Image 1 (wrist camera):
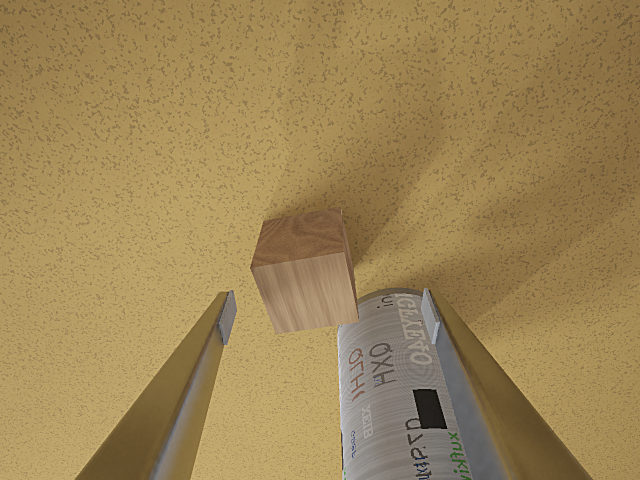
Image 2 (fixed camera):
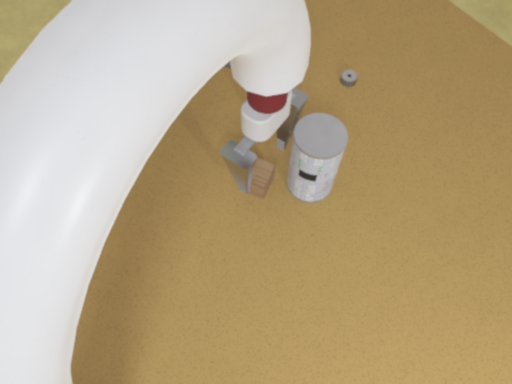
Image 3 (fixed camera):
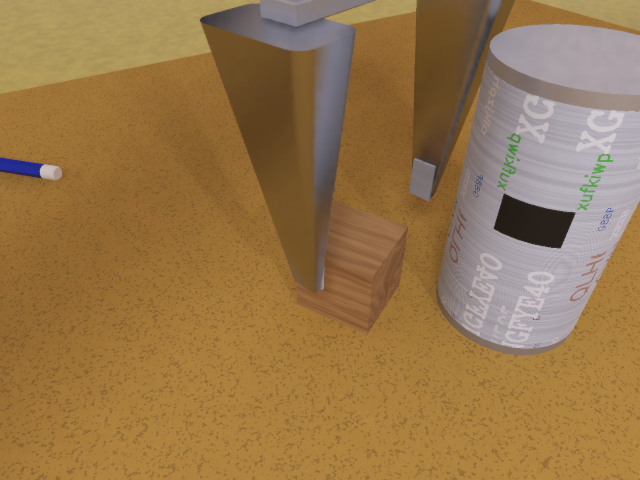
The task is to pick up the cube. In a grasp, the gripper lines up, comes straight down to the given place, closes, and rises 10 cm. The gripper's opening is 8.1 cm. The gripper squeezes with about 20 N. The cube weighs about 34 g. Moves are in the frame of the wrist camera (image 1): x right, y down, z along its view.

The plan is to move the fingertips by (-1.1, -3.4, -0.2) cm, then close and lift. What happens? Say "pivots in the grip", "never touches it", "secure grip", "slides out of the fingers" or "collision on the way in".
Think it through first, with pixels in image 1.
Open fingertips: (208, 222) and (397, 220)
Their height above the table: 1.9 cm
Way in: clear.
The fingers overlap it by 1.9 cm from their tips.
They meet a corner or a slope.
That's too steep for friction to hold.
Answer: slides out of the fingers

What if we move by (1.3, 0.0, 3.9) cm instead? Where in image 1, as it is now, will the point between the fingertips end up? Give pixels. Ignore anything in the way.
(351, 287)

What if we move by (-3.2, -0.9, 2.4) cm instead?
(262, 272)
